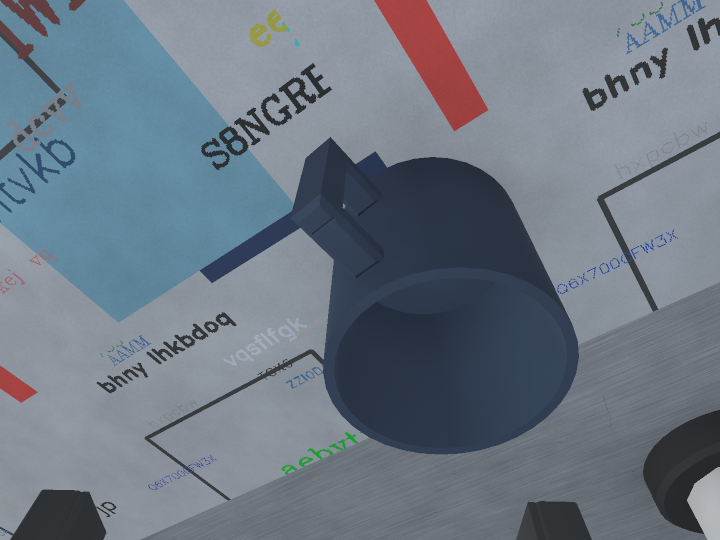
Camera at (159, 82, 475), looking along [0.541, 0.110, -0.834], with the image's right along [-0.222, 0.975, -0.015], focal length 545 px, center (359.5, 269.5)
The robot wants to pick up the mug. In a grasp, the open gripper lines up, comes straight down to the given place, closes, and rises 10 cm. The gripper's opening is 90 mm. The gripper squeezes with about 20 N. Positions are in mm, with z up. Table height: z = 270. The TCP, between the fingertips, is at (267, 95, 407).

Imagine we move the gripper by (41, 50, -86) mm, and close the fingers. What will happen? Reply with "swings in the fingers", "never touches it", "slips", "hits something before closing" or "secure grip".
slips

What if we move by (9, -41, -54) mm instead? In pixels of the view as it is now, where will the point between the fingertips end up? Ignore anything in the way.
(185, 346)

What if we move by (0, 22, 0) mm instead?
(410, 531)
